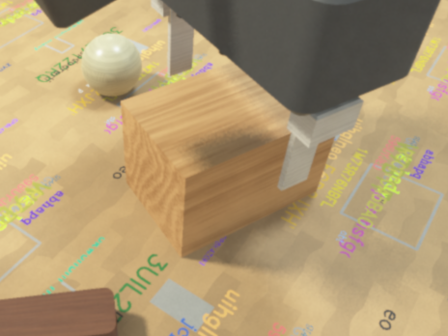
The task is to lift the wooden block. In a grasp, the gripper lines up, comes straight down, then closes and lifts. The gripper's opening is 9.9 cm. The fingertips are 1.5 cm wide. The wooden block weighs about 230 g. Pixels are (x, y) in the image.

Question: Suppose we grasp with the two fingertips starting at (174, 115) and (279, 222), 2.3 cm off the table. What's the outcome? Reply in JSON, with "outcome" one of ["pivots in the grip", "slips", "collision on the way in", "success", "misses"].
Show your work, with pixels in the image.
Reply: Way in: clear.
The fingers overlap it by 3.9 cm from their tips.
Width at the pads: 6.3 cm
Once gripped, the pads press on it head-on.
Weight: about 230 g
Center of mass: (225, 149), 0.4 cm horizontally from the middle of where it's gripped
The pads can hold that.
Answer: {"outcome": "success"}
